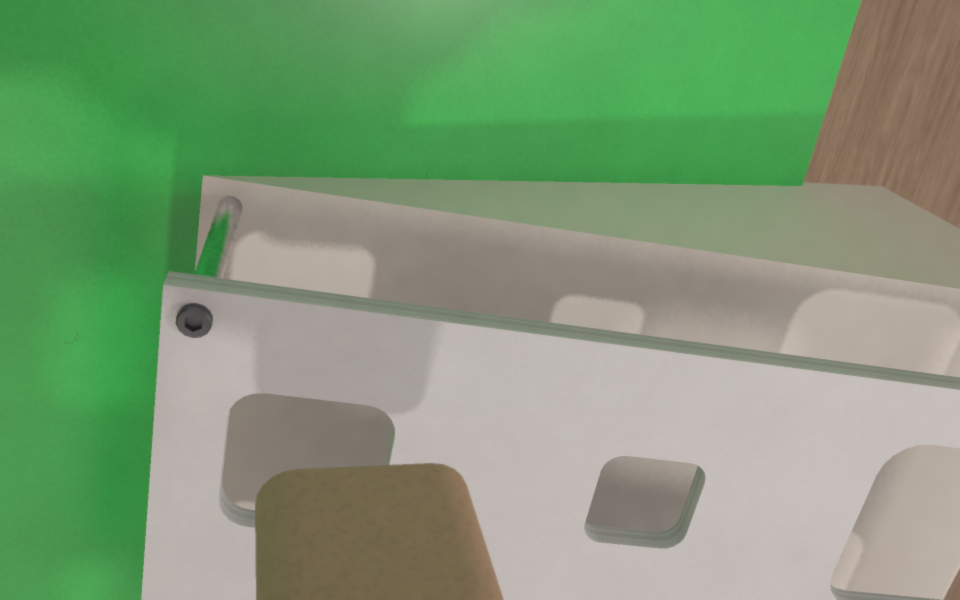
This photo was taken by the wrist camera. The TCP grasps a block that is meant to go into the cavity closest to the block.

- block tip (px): (361, 552)
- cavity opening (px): (306, 467)
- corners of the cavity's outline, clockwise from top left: (230, 389), (400, 409), (375, 539), (215, 523)
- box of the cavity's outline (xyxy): [215, 389, 400, 539]
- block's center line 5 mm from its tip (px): (364, 575)
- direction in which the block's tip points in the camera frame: [-0.20, -0.43, 0.88]
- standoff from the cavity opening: 43 mm
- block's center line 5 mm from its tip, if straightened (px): (360, 576)
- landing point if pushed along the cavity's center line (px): (363, 386)
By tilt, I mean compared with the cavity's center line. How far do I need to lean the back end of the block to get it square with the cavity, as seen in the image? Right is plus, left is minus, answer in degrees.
-6°
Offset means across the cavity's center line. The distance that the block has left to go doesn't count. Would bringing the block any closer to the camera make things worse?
Yes
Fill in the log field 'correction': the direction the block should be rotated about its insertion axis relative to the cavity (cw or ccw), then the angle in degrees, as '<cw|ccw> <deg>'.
cw 6
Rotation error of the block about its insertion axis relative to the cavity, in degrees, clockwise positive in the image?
-6
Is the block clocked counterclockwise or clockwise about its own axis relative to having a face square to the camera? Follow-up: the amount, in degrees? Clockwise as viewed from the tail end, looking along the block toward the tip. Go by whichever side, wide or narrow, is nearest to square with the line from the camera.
9° clockwise
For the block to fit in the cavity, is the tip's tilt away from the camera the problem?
Yes
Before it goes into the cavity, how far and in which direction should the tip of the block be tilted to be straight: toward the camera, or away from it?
2° toward the camera
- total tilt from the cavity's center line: 6°
